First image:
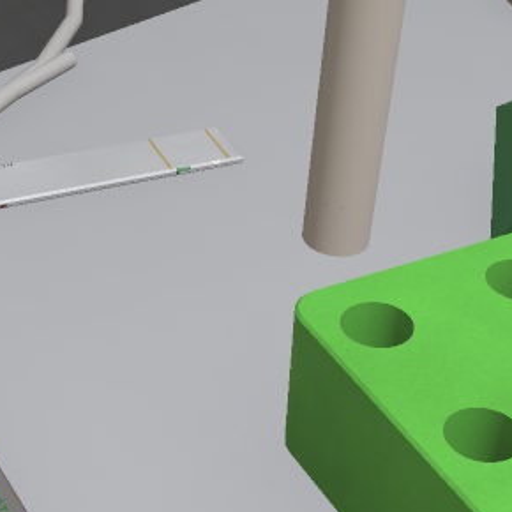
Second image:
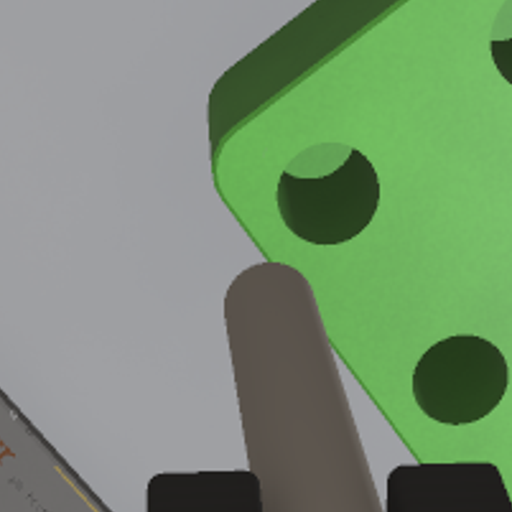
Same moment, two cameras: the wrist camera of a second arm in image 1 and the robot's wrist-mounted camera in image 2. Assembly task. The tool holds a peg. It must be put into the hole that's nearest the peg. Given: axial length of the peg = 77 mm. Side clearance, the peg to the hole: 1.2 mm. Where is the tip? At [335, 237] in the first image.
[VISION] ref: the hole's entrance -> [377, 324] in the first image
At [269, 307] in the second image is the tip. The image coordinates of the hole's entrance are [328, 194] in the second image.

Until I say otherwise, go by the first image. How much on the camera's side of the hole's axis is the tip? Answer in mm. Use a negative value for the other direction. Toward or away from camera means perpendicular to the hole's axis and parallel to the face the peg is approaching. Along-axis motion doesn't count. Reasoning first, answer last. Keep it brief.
The first image: tip at [335, 237], hole at [377, 324]
The second image: tip at [269, 307], hole at [328, 194]
Let g be the gap along the axis, d the offset away from the first image's camera, and s the offset to the right in the first image
s ≈ -9.2 mm
In the first image it looks 13.9 mm out along the axis: 0.8 g + 0.6 d + 0.01 s = 13.9
In the second image it looks 10.9 mm out along the axis: 0.29 g - 0.91 d + 0.28 s = 10.9
Solving: g = 23.1 mm, d = -7.5 mm
Answer: 7.5

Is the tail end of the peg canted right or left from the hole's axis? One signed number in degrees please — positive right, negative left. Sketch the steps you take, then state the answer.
Tip at [335, 237]
30 mm back along its center line: [357, 76]
If it were straight, that would be at [351, 77]
The difference has a component of 5.5 px right
At about 6.37 px/mm, that's 5.5 / 6.37 = 0.9 mm
Its tail end leans asin(0.9 / 30) = 2° that way, so its tip points left
Answer: 2

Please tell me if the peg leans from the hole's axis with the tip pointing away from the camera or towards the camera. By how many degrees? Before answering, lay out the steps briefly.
If it were straight, the peg would be seen about 56° from end-on
It's seen about 58° from end-on
Its tail end leans 58 - 56 = 2° away from the camera, so its tip points towards the camera
Answer: 2° towards
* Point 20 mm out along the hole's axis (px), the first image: [388, 235]
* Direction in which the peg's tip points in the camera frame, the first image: [-0.12, 0.75, 0.65]
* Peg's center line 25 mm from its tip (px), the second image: [286, 380]
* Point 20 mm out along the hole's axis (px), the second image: [341, 240]
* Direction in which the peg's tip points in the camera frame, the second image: [-0.05, -0.52, 0.86]
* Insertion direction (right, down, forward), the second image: [-0.02, -0.53, 0.84]
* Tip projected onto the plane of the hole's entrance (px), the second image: [261, 248]
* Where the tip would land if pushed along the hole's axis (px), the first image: [325, 342]

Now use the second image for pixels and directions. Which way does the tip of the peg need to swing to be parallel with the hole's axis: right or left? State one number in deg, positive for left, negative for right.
-2

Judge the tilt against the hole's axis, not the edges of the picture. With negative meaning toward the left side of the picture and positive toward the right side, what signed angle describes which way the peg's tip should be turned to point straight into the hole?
+2°
